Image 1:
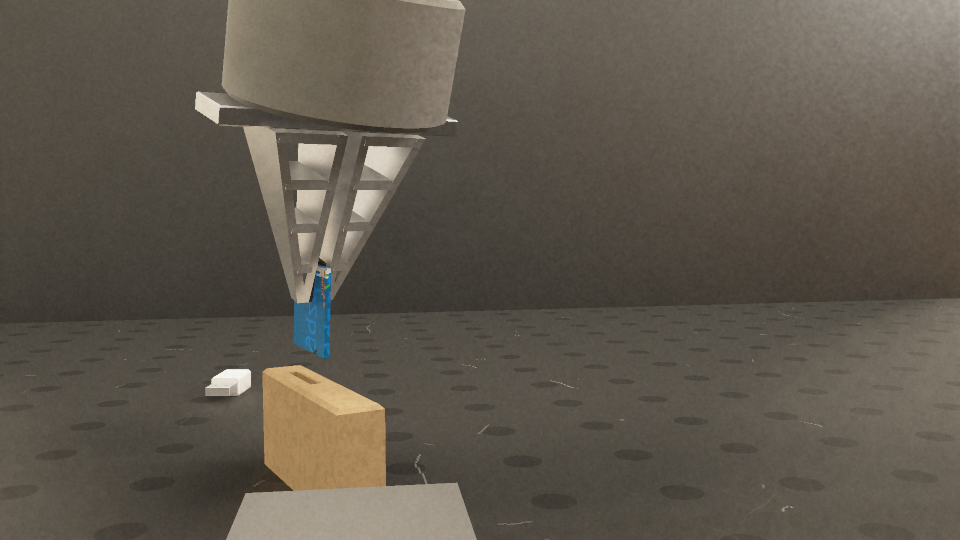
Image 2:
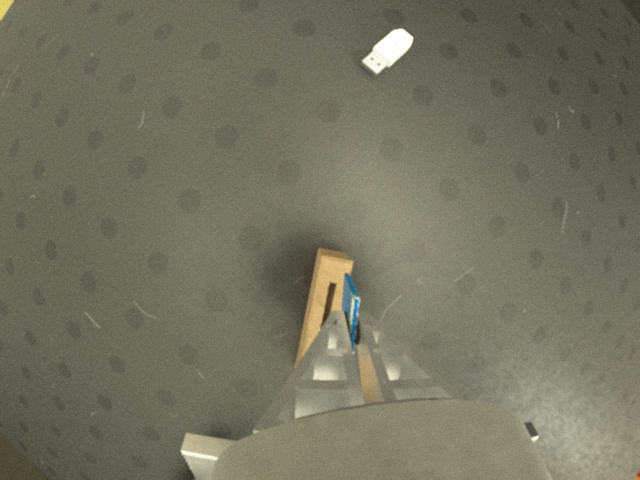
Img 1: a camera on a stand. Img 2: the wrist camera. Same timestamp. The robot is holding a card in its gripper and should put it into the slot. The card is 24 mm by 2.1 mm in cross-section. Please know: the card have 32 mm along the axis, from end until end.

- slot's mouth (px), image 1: (303,377)
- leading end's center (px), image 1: (311,351)
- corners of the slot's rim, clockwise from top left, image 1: (288,371), (297,370), (320,383), (311,384)
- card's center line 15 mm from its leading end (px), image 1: (311,310)
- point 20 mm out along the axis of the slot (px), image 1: (302,320)
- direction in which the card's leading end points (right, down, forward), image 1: [-0.05, 0.99, 0.16]
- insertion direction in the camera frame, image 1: [0.00, 1.00, 0.07]
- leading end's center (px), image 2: (344,298)
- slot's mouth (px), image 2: (327,308)
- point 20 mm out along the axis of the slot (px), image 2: (331,322)
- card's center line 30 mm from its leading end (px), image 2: (352,327)
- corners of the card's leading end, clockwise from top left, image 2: (344,272), (349,273), (344,322), (339,322)
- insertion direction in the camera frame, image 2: [-0.05, -0.08, 1.00]
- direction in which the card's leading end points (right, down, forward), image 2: [-0.03, -0.17, 0.98]
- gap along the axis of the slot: 8 mm
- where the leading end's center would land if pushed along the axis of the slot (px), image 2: (342,294)
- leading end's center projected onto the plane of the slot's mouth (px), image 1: (311,371)
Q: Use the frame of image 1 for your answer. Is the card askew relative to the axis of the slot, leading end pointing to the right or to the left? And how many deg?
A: left, 2°
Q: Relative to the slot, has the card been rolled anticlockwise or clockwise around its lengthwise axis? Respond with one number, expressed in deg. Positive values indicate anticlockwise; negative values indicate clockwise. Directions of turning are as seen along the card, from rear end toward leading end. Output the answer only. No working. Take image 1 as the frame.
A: 8
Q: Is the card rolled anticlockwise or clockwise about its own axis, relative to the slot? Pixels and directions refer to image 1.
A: anticlockwise
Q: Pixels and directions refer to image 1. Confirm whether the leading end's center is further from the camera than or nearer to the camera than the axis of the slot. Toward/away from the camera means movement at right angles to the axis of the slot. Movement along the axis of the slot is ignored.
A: further
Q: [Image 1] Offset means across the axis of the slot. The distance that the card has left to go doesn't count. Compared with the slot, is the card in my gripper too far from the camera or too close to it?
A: It's too far from the camera.
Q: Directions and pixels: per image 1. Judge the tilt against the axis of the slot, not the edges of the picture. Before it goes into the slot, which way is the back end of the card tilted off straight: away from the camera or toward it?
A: The back end is tilted 6° toward the camera.
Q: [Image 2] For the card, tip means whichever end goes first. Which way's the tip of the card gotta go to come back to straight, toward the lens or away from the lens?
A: Away
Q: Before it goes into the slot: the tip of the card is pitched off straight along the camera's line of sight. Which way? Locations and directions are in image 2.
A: Toward the lens
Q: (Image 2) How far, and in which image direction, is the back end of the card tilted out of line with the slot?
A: 3° to the left
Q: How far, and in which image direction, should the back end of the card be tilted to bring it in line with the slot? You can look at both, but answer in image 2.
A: 3° to the right
